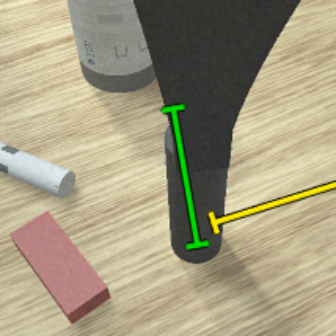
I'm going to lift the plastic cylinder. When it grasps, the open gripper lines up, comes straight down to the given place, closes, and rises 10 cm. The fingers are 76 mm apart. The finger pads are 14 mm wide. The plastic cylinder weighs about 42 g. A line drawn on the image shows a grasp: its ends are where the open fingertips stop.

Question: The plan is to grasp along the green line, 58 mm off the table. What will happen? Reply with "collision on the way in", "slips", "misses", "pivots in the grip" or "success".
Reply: success
